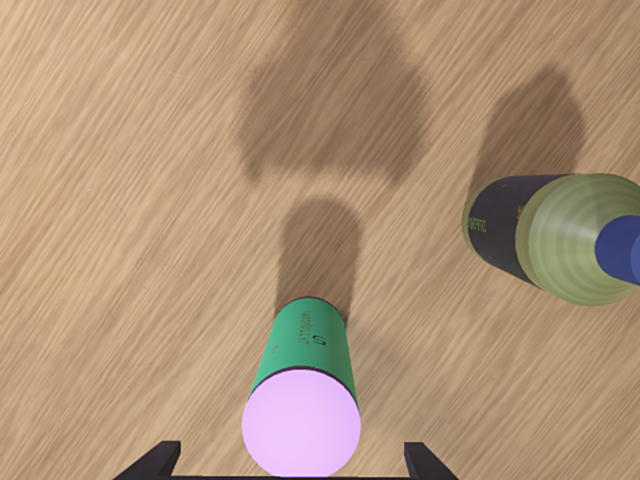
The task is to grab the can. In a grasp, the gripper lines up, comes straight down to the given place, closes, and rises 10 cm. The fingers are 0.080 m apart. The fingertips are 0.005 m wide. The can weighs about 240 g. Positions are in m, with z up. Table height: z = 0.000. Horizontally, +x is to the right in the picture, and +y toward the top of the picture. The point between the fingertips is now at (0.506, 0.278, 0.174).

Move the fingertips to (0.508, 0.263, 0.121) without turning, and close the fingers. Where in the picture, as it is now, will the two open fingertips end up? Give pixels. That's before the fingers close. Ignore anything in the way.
(218, 414) and (387, 415)

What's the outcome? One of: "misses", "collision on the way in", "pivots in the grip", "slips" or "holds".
holds
